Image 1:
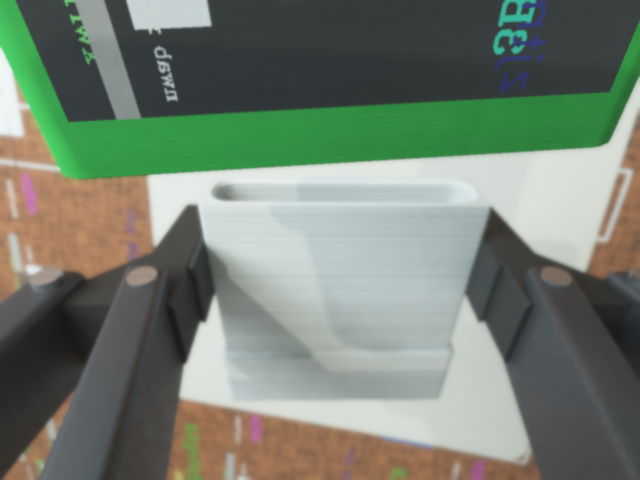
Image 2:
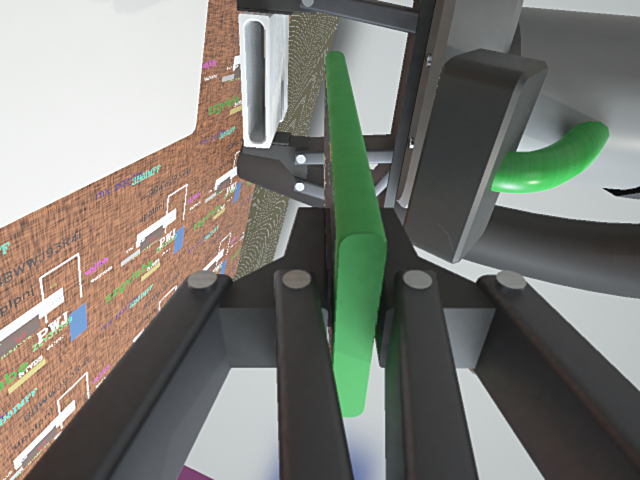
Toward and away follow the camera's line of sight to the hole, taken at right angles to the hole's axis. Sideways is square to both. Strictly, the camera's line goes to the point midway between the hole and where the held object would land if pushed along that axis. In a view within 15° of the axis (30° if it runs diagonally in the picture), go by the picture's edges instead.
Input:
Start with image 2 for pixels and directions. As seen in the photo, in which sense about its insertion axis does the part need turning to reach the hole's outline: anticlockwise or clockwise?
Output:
clockwise

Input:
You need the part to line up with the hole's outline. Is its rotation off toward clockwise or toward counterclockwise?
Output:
It's off toward counterclockwise.

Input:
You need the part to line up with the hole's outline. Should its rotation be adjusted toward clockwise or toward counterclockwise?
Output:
It should be adjusted toward clockwise.

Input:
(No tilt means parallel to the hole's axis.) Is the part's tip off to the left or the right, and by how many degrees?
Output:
The left, 3.8°

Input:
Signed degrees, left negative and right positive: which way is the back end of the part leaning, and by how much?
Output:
+3.8°

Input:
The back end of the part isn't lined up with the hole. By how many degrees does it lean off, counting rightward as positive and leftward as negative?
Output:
+3.8°

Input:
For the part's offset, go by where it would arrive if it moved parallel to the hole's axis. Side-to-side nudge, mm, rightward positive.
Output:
-33.7 mm

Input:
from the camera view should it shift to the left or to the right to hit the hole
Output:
to the left

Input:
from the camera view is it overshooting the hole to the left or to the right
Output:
to the right
